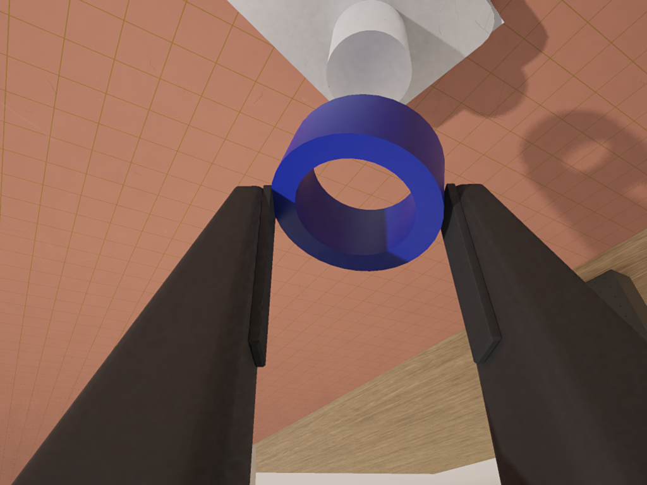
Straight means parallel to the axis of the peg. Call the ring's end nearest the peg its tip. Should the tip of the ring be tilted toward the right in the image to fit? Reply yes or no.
no
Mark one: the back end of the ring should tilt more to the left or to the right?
right
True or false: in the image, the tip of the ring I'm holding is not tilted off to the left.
True
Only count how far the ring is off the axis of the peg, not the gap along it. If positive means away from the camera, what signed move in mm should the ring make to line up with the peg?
-4.5 mm
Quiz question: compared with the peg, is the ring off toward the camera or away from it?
Away from it
